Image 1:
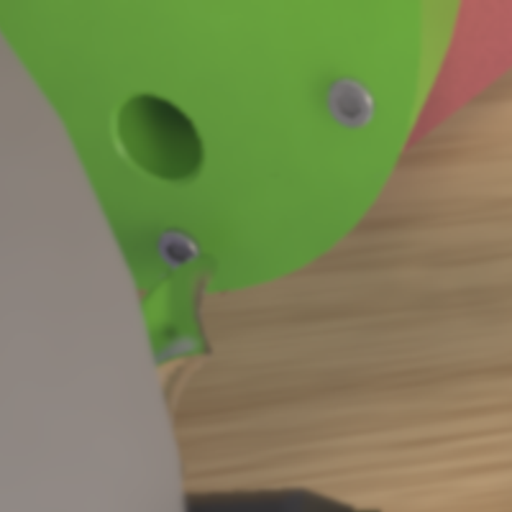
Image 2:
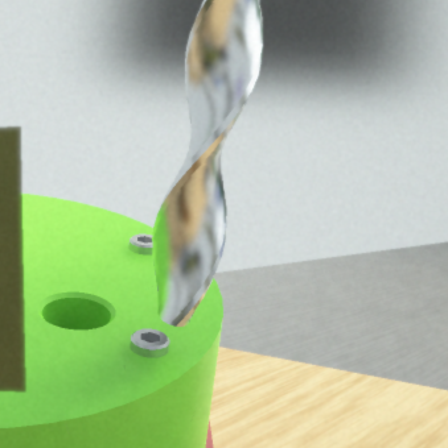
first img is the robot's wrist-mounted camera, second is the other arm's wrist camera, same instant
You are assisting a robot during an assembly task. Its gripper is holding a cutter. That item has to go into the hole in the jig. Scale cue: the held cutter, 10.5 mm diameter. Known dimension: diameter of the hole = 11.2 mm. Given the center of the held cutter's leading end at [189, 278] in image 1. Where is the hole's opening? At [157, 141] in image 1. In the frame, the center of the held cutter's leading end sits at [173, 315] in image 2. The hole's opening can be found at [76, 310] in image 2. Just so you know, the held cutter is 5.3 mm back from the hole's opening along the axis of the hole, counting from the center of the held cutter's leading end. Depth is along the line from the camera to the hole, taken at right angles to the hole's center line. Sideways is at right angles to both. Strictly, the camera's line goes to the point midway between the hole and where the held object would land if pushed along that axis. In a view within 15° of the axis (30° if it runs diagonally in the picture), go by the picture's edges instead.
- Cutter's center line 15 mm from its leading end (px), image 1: [174, 332]
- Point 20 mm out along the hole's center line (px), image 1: [96, 212]
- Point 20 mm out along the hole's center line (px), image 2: [83, 194]
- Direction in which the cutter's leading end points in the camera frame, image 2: [-0.15, 0.97, 0.20]
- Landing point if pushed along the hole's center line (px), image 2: [170, 346]
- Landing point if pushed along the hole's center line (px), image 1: [201, 260]
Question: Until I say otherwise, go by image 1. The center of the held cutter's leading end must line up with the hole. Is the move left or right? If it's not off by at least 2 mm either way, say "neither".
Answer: Left
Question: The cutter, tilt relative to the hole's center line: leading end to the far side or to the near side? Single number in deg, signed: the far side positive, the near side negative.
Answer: 11
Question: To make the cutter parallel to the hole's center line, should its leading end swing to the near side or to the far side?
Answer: Near side
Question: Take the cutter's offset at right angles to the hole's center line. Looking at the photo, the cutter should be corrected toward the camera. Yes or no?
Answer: Yes
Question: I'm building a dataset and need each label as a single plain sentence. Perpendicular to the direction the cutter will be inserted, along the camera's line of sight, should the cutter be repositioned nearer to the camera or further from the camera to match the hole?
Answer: It should be repositioned nearer to the camera.
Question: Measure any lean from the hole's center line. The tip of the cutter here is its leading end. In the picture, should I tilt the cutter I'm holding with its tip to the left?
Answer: No
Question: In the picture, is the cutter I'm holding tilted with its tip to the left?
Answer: Yes
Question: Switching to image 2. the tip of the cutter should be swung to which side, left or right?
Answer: right
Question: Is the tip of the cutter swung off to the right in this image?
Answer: No.
